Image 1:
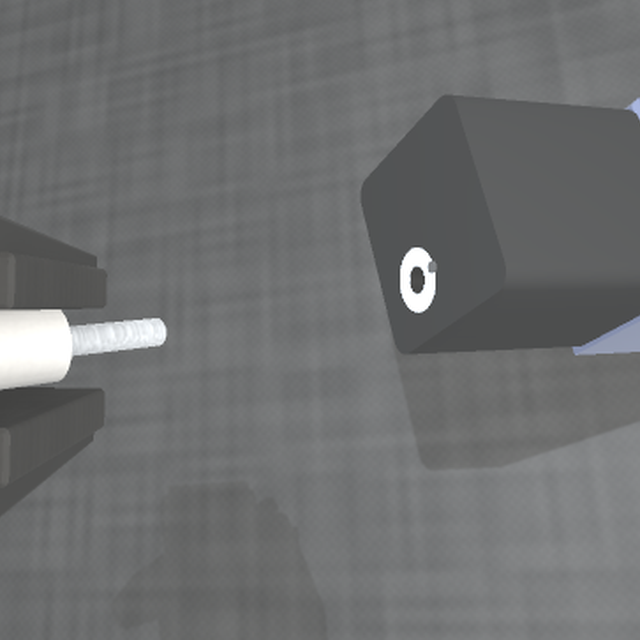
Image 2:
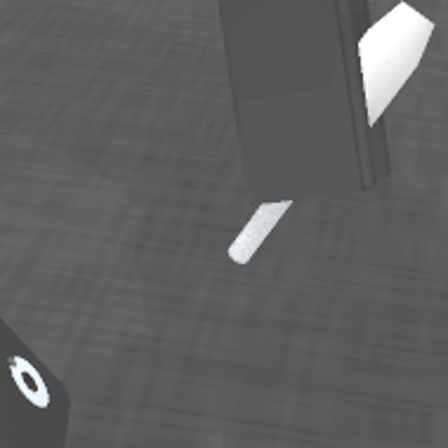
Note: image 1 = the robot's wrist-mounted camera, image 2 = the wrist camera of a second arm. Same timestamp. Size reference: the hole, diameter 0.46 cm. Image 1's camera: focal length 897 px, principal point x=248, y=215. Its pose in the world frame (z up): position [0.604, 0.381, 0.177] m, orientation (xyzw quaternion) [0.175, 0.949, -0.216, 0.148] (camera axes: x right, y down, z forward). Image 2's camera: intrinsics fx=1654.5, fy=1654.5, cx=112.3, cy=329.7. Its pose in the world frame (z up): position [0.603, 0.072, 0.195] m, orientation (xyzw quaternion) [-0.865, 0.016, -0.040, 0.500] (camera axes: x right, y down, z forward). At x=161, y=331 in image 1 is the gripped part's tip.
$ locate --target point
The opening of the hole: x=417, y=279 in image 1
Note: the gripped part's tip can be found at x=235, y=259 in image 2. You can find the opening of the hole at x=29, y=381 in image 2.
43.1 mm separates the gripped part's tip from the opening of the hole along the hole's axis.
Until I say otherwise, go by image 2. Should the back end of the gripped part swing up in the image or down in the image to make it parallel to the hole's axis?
down
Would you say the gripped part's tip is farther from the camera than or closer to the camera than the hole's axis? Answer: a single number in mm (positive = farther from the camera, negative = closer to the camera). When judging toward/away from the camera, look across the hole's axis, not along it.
7
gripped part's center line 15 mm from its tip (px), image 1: x=71, y=341
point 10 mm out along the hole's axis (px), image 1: x=363, y=280
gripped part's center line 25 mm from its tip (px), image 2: x=319, y=145
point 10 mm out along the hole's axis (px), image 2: x=72, y=353
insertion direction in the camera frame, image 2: [-0.78, 0.52, 0.34]
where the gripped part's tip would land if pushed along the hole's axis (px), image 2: x=48, y=382
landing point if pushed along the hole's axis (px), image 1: x=411, y=323
